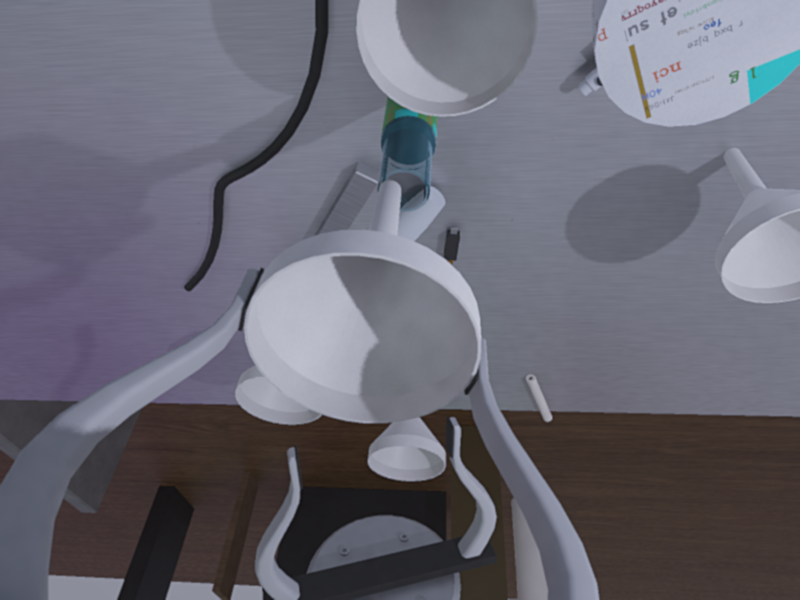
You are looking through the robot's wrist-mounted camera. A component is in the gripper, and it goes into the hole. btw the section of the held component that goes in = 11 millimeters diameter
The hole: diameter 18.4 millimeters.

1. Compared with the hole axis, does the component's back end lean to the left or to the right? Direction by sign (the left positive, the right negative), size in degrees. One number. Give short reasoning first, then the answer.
Tip at (390, 190)
50 mm back along its center line: (377, 264)
If it were straight, that would be at (379, 279)
The difference has a component of 3.4 px to the left
At about 3.0 px/mm, that's 3.4 / 3.0 = 1.1 mm
Its back end leans asin(1.1 / 50) = 1° that way, so its tip points to the right
So: 1
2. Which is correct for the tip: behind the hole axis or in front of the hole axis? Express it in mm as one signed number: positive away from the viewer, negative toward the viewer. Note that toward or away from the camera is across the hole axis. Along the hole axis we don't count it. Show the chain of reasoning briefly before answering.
Tip at (390, 190), hole at (403, 191)
Gap along the axis ≈ 2.4 mm
Pushed straight in, it lands at (390, 186)
Its miss has a component of 3.3 px toward the viewer
Scale that way ≈ 2.03 px/mm
Offset = 3.3 / 2.03 = 1.6 mm
So: -1.6
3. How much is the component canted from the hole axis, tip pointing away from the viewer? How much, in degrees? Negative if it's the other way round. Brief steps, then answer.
Tip at (390, 190)
50 mm back along its center line: (377, 264)
If it were straight, that would be at (379, 279)
The difference has a component of 14.1 px toward the viewer
At about 2.12 px/mm, that's 14.1 / 2.12 = 6.7 mm
Its back end leans asin(6.7 / 50) = 8° that way, so its tip points away from the viewer
So: 8
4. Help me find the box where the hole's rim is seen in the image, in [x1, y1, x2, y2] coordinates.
[381, 172, 426, 209]
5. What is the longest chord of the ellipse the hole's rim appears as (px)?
45
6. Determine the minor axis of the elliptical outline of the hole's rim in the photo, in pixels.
37
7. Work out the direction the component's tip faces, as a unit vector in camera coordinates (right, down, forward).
[0.07, -0.64, 0.76]
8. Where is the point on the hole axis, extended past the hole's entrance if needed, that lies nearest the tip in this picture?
(403, 195)
